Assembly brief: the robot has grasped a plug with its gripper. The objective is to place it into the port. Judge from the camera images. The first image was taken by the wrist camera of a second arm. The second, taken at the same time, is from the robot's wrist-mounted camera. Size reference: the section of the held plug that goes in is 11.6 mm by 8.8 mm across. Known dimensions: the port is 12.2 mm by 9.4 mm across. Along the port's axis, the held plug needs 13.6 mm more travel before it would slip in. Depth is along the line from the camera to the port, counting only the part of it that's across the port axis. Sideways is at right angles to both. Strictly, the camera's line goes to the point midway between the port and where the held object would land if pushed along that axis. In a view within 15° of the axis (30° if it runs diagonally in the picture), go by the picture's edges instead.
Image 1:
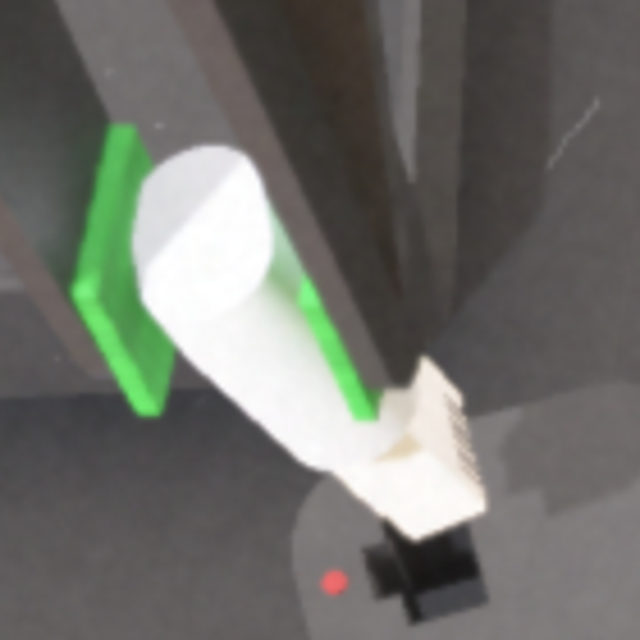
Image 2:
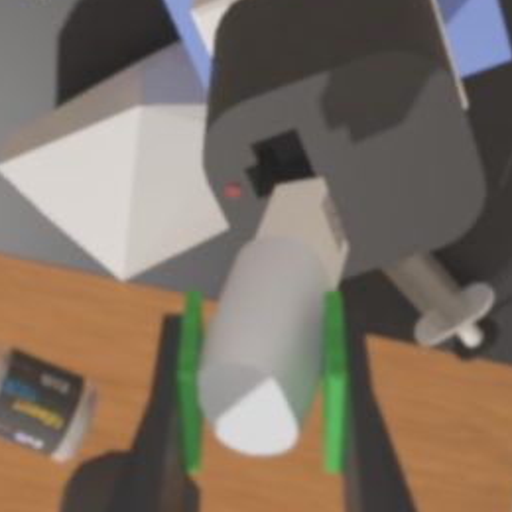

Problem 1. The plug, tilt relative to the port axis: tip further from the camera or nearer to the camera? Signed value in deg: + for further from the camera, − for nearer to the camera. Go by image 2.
-4
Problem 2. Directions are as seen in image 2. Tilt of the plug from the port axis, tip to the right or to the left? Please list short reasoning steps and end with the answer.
Tip at (313, 216)
30 mm back along its center line: (260, 365)
If it were straight, that would be at (320, 354)
The difference has a component of 60.8 px to the left
At about 8.62 px/mm, that's 60.8 / 8.62 = 7.1 mm
Its rear end leans asin(7.1 / 30) = 14° that way, so its tip points to the right
Answer: right
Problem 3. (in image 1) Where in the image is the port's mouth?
(433, 556)
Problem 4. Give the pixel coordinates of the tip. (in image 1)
(437, 466)
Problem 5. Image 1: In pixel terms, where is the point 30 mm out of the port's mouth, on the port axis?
(345, 362)
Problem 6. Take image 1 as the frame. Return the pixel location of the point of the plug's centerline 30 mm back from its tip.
(251, 284)
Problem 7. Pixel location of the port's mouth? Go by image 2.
(287, 171)
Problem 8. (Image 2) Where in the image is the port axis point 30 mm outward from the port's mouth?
(290, 291)
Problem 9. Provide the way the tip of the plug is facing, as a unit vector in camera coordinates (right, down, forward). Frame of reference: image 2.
[0.23, -0.69, 0.69]
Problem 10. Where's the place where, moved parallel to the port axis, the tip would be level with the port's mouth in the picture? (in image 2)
(310, 166)
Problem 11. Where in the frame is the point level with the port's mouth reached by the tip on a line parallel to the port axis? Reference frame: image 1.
(473, 549)
